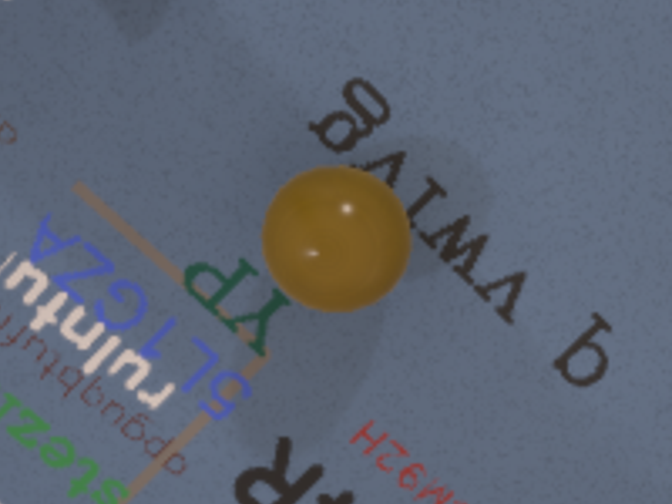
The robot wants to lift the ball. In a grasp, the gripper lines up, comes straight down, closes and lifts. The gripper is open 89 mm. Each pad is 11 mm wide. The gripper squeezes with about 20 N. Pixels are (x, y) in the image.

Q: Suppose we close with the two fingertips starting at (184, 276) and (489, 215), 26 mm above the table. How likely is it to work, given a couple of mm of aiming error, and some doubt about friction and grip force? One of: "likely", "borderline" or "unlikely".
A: likely
